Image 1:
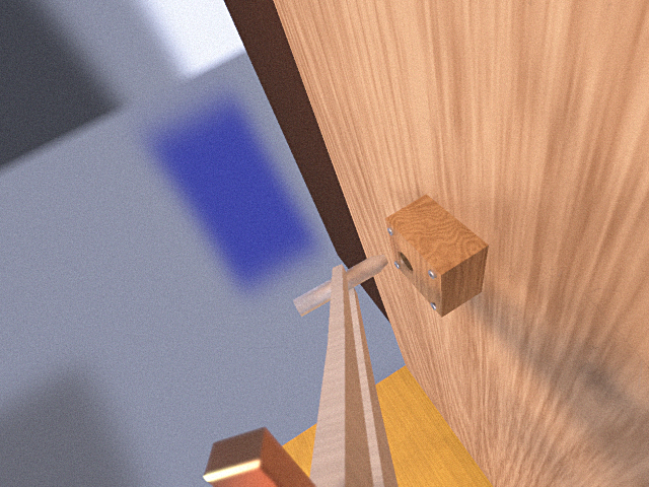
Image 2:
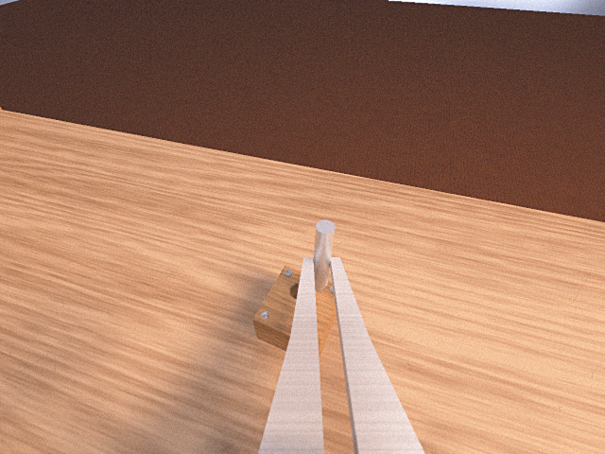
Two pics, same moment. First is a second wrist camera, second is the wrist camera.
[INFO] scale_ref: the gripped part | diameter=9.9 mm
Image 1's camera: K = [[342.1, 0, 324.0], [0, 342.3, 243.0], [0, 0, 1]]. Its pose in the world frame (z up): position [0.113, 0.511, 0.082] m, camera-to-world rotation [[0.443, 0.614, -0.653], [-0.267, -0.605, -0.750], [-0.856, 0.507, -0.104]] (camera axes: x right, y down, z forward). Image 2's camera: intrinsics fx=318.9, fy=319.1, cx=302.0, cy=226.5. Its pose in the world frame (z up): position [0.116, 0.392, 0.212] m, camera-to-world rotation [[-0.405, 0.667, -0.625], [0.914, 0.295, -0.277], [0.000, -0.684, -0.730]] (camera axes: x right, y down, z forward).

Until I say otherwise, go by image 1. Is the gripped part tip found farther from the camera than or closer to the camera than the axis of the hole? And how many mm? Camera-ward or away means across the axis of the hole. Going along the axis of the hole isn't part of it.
11.0 mm closer
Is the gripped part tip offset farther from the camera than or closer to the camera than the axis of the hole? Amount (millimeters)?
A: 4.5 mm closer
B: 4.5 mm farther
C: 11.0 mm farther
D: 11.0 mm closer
D
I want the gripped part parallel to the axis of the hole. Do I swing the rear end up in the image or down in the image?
down
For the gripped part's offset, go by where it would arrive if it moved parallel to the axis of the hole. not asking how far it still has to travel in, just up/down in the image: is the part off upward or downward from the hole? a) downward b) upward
b
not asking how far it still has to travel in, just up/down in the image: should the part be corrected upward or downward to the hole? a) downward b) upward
a
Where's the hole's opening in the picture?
(405, 262)
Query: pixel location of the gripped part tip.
(385, 258)
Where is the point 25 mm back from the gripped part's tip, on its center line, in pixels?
(345, 281)
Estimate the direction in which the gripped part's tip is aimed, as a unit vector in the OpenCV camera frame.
[0.87, -0.48, 0.08]
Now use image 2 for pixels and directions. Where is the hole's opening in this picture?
(299, 290)
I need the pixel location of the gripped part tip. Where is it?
(319, 287)
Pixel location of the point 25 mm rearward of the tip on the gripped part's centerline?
(321, 262)
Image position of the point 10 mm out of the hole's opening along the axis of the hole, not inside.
(299, 281)
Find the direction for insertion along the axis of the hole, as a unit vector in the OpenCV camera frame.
[0.00, 0.68, 0.73]
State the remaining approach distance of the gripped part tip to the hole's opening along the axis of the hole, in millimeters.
11.3 mm
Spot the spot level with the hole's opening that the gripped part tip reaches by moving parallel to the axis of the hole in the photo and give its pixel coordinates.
(318, 296)
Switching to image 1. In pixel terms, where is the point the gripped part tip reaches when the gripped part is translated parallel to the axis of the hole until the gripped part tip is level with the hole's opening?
(402, 248)
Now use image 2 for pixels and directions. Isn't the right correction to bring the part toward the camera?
No
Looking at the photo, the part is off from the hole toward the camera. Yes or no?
Yes
